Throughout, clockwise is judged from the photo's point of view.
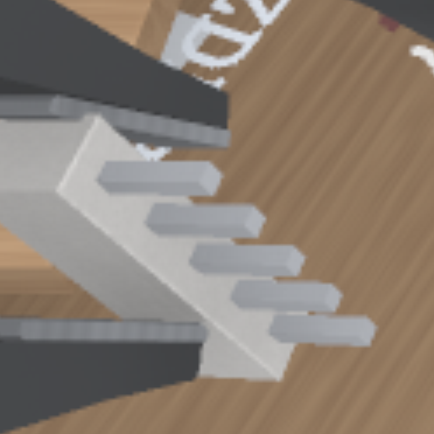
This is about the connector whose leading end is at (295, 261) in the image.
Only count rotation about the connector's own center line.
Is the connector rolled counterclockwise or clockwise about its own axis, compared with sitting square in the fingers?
clockwise
